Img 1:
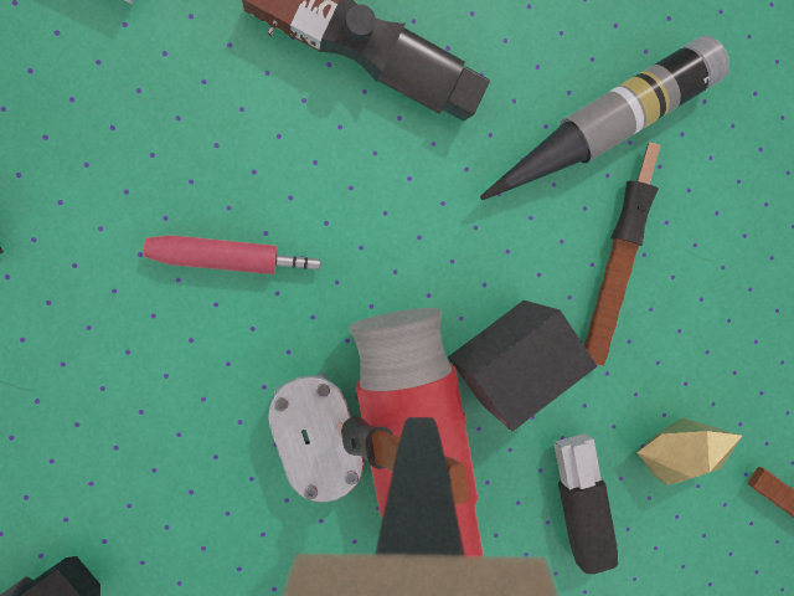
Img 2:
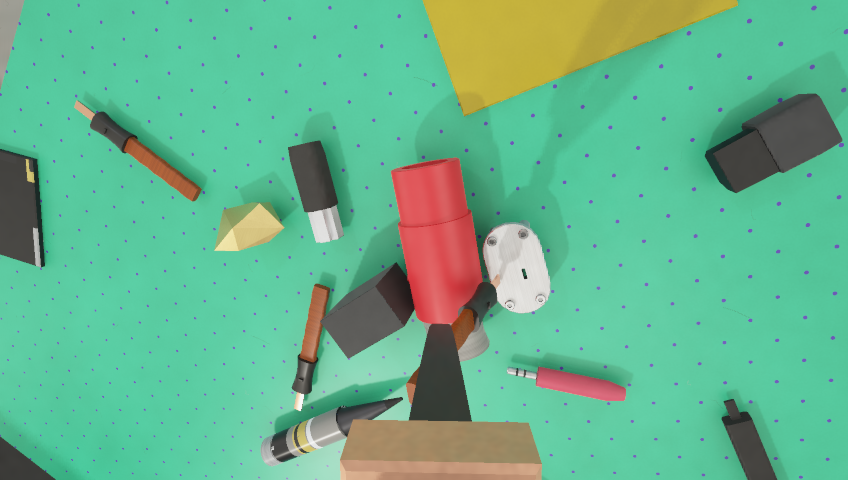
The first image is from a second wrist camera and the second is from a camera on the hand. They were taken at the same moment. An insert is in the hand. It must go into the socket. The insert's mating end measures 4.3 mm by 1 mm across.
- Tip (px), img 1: [340, 428]
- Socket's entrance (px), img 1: [305, 437]
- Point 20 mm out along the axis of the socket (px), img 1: [307, 458]
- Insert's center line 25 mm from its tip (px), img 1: [368, 442]
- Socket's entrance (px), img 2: [524, 273]
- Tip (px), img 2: [498, 278]
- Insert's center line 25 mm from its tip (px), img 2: [477, 307]
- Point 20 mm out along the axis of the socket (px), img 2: [523, 292]
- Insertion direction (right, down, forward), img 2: [0.23, -0.27, 0.93]
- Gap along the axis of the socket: 0.12 cm
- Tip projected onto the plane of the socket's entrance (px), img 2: [499, 277]
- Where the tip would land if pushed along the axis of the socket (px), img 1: [339, 427]

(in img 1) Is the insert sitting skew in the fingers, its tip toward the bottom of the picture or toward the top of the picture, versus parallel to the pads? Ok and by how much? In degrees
12° down

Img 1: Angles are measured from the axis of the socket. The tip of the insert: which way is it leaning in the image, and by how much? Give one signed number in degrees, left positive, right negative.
15°

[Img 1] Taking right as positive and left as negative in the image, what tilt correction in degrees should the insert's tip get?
15°

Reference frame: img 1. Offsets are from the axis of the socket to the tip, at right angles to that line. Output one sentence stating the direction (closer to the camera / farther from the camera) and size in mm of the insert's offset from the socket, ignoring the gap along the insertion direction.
The insert is 1.1 mm closer to the camera.

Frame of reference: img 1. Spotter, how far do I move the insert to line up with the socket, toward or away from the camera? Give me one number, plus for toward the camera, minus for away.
-1.1 mm

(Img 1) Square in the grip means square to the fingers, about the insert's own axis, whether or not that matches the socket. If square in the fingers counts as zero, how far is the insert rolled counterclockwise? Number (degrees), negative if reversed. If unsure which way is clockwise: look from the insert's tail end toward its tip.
3

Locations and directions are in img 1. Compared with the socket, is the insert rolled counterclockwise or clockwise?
Clockwise

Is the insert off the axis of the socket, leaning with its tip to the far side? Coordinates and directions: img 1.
Yes

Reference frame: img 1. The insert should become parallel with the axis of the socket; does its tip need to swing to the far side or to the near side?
Near side
